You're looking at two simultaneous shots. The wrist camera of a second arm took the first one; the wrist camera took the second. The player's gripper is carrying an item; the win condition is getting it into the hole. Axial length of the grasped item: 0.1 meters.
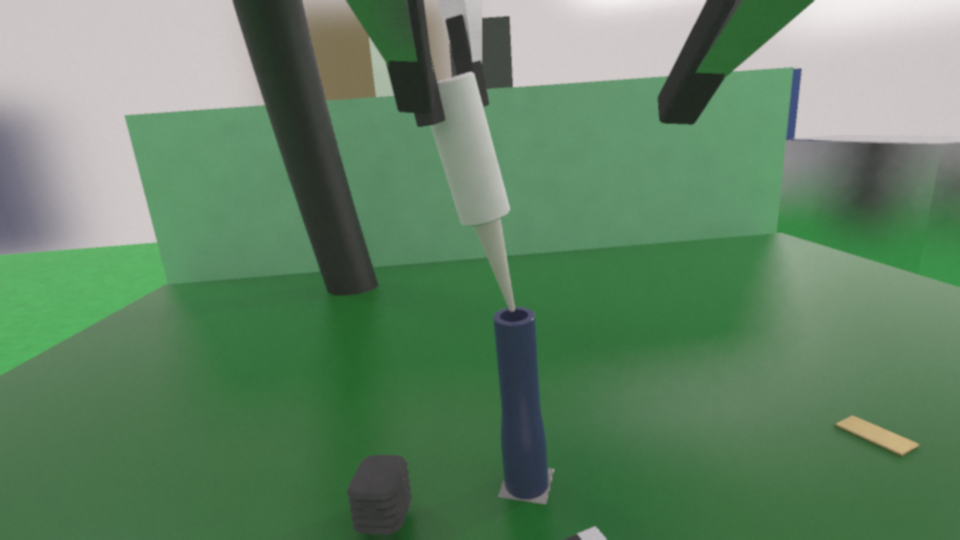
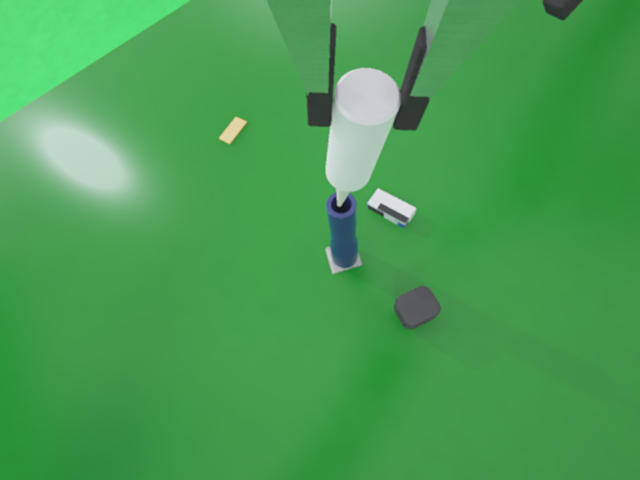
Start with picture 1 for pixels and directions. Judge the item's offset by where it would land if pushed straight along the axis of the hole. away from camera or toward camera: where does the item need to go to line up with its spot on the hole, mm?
toward camera, 1.5 mm
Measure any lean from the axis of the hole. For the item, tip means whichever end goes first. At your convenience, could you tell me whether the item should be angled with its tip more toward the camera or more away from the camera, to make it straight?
Toward
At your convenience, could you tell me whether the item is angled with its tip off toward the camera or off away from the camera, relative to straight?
Away
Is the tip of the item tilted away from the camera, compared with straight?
Yes
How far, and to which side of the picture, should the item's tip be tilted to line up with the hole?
10° to the left
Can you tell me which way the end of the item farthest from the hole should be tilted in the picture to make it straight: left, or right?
Right
